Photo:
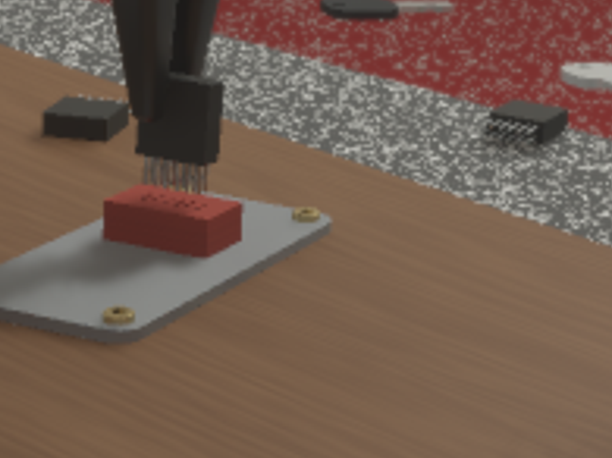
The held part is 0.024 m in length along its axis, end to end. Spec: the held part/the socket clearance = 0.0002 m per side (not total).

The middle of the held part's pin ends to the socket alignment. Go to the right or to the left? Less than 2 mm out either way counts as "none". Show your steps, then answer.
Lower end at (174, 188), socket at (173, 201)
Gap along the axis ≈ 2.8 mm
Pushed straight in, it lands at (173, 201)
Its miss has a component of 0.1 px to the right
Scale that way ≈ 4.87 px/mm
Offset = 0.1 / 4.87 = 0.0 mm
Answer: none
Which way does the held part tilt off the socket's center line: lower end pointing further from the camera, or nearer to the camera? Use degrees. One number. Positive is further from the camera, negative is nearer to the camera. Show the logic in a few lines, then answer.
If it were straight, the held part would be seen about 73° from end-on
It's seen about 77° from end-on
Its rear end leans 77 - 73 = 4° further from the camera, so its lower end points nearer to the camera
Answer: -4
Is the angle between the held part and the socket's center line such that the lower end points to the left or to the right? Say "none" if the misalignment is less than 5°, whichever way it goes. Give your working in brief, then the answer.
Lower end at (174, 188)
20 mm back along its center line: (181, 96)
If it were straight, that would be at (177, 97)
The difference has a component of 3.5 px to the right
At about 4.91 px/mm, that's 3.5 / 4.91 = 0.7 mm
Its rear end leans asin(0.7 / 20) = 2° that way, so its lower end points to the left
Answer: none
